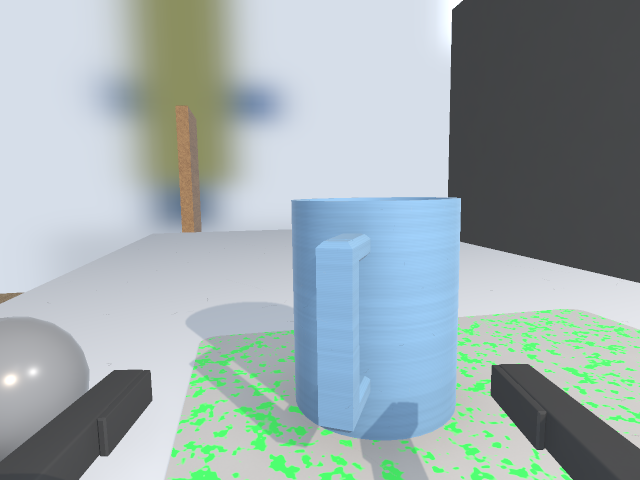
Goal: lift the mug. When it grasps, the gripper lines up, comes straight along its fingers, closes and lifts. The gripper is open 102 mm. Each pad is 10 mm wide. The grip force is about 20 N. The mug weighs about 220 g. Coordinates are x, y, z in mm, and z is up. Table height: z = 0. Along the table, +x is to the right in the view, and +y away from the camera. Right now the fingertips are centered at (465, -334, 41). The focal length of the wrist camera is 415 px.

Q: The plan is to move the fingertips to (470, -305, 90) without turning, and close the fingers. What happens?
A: The fingers miss it, and close on air.

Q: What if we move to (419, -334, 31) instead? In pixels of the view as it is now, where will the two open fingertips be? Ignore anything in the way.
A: (3, 416) and (338, 411)

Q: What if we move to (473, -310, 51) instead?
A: (198, 326) and (485, 322)

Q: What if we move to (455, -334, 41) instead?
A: (119, 385) and (458, 380)

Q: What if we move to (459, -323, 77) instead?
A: (140, 259) and (462, 254)
